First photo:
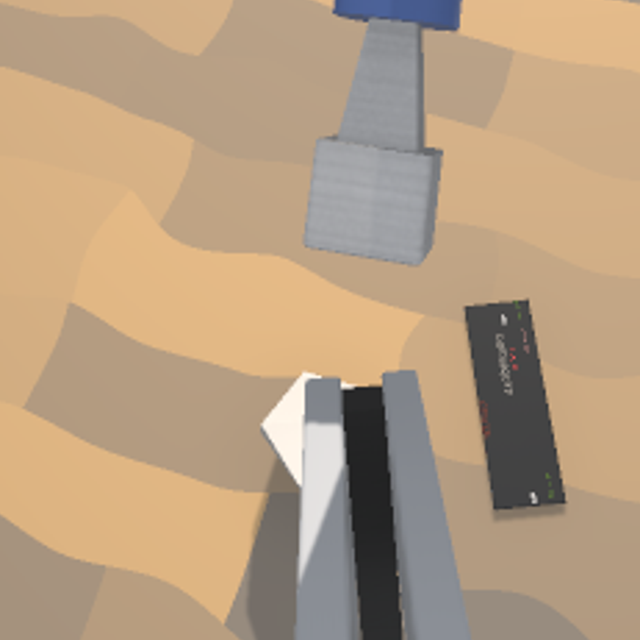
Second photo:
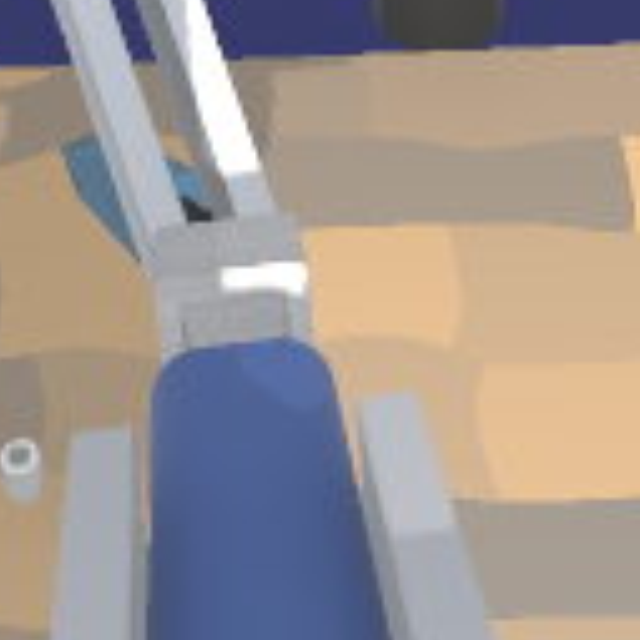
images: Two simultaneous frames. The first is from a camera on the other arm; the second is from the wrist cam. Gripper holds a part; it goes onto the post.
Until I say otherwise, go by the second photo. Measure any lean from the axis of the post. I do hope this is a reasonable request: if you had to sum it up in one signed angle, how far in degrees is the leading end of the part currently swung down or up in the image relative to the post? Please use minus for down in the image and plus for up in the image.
+15°

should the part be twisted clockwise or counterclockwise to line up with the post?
counterclockwise

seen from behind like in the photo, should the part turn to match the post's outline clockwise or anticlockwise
anticlockwise

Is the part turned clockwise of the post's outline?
Yes.

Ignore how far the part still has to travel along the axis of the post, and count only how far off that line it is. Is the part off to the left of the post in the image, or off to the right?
It's off to the left.

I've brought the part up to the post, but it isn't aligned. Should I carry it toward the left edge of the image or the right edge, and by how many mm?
The right edge, 3 mm

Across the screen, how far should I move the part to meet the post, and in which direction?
3 mm to the right

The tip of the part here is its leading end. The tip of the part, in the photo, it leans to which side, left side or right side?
right
